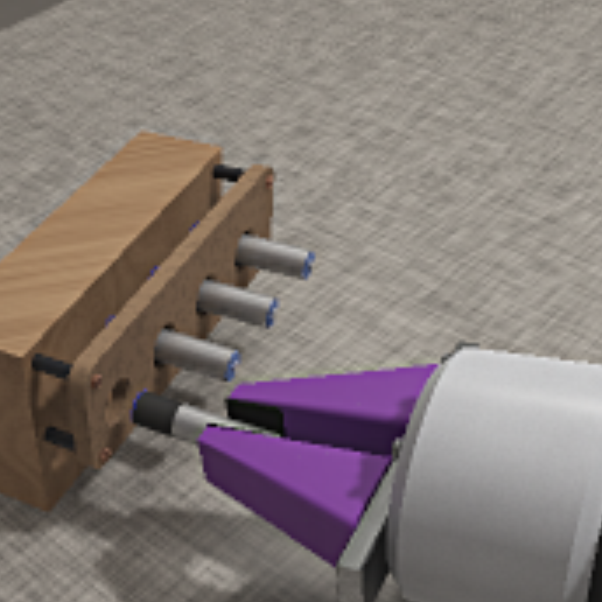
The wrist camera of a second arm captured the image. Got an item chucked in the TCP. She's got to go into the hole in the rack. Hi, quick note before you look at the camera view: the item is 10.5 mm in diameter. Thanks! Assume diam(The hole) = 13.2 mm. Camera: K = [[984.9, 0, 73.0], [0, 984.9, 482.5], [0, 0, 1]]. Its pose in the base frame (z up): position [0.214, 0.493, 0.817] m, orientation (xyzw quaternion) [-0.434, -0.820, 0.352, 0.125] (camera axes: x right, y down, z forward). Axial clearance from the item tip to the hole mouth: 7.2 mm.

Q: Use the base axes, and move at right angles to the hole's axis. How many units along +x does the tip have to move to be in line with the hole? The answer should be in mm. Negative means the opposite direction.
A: 0.0
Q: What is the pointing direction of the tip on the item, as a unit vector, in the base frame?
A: [0.07, -1.00, 0.00]
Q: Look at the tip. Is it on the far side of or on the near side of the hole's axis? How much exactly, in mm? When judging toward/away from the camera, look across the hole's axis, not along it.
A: Unclear from this view: probably between 2.0 mm to the near side and 9.0 mm to the far side. A closer look or another angle would help.
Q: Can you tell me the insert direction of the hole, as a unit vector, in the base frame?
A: [0.08, -1.00, 0.00]
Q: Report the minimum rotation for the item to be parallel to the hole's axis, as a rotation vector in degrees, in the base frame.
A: [0, 0, 0]
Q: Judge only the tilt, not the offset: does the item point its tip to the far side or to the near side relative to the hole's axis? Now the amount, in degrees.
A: 0°
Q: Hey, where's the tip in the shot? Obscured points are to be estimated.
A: (138, 407)
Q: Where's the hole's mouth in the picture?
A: (118, 402)
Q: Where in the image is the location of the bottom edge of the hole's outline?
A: (111, 422)
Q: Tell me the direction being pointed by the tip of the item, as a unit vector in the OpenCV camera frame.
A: [-0.84, -0.33, 0.43]
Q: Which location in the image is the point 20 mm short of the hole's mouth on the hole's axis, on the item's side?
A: (177, 421)
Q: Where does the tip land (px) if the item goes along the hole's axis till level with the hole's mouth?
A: (118, 400)
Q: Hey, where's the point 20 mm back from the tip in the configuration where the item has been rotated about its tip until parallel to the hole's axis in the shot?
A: (198, 427)
